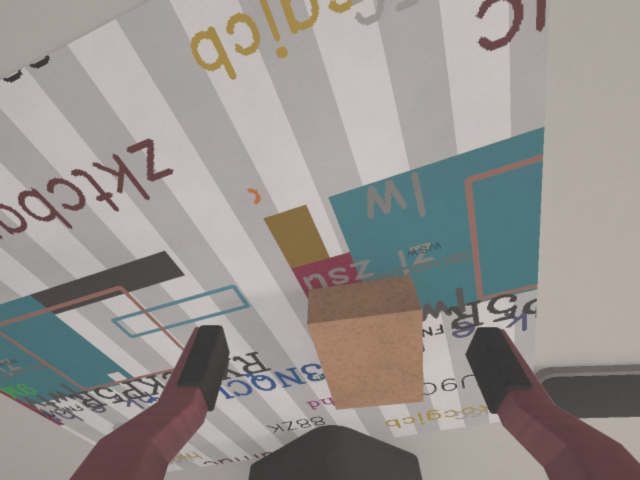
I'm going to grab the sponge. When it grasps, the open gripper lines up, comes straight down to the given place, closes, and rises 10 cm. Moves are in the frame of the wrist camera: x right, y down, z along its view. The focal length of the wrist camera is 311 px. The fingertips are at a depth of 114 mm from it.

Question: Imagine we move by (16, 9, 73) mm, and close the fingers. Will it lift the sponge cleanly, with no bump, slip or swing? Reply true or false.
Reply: true

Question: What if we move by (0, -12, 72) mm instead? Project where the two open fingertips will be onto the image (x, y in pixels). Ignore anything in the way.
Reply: (263, 280) and (412, 280)

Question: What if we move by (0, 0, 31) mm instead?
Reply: (246, 318) and (438, 319)

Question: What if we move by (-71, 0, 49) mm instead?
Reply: (119, 309) and (288, 310)

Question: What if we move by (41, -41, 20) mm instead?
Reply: (335, 230) and (543, 231)

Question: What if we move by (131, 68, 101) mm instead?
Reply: (460, 390) and (589, 391)

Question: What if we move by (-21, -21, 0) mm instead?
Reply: (170, 282) and (413, 284)

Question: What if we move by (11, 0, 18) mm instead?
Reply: (265, 326) and (476, 327)
